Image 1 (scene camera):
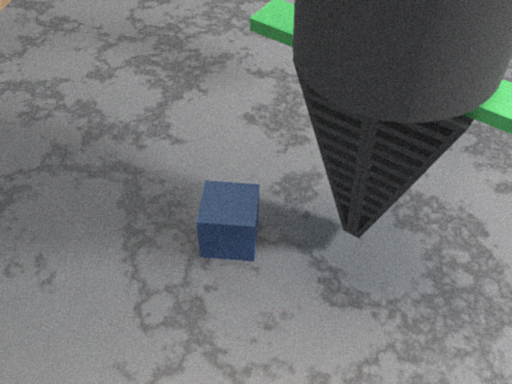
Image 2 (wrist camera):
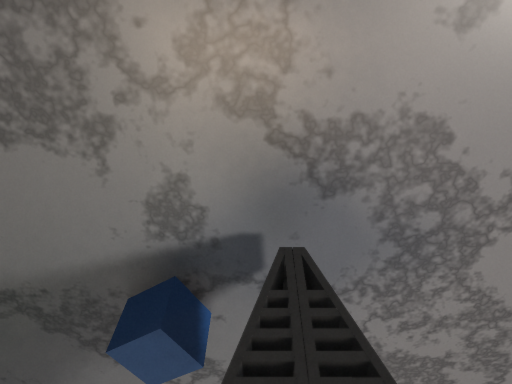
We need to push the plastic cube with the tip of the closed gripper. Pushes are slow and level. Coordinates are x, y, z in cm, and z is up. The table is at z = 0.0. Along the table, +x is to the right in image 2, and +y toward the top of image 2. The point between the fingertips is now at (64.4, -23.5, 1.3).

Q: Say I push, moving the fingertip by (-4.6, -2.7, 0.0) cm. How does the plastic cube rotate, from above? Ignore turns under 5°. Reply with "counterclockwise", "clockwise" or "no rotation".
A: counterclockwise

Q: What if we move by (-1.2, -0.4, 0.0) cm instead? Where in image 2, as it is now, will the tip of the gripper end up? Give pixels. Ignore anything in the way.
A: (253, 274)

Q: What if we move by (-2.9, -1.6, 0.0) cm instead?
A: (207, 300)

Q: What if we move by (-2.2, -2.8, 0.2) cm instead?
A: (227, 326)
